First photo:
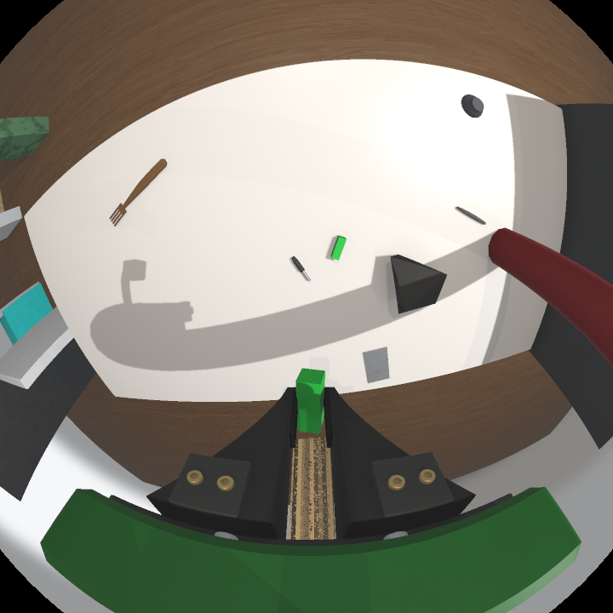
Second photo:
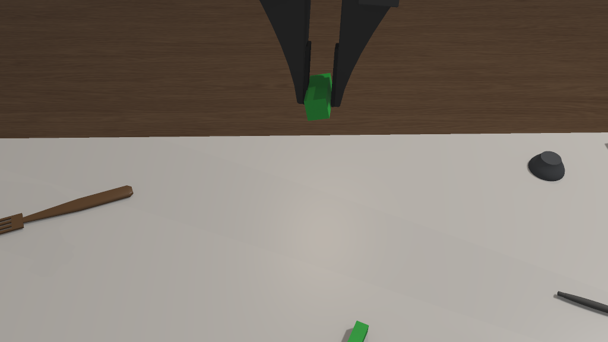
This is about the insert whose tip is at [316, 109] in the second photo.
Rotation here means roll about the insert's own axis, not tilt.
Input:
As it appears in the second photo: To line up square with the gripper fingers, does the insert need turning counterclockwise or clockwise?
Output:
Clockwise
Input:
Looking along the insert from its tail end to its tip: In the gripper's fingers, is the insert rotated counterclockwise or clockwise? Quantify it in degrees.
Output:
Clockwise, 13°
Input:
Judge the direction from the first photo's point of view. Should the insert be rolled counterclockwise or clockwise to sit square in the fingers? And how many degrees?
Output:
Counterclockwise, 13°
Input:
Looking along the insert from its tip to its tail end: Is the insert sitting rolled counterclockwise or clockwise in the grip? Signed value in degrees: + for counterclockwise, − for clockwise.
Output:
13
